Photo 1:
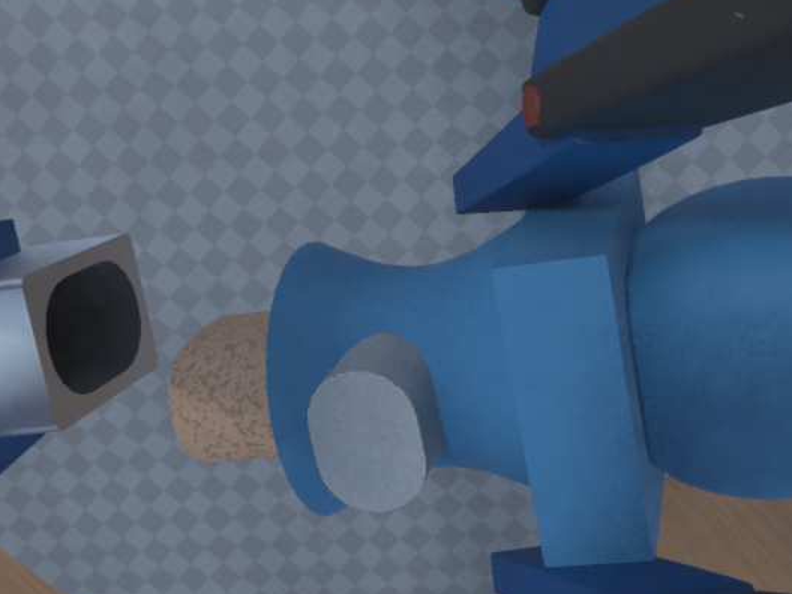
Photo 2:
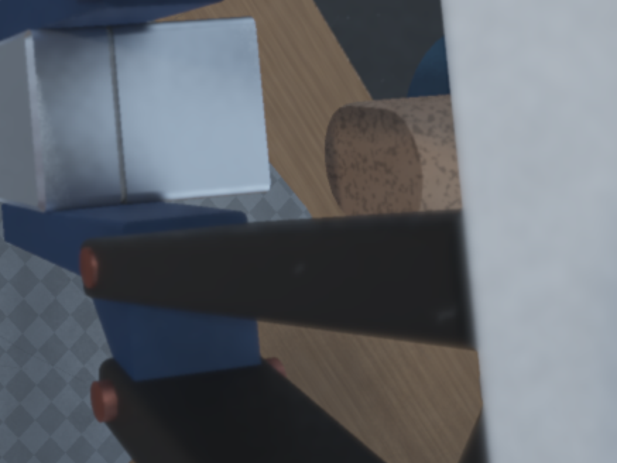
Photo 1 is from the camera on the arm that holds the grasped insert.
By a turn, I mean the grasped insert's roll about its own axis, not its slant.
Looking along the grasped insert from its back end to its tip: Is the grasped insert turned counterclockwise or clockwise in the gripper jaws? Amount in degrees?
Counterclockwise, 20°
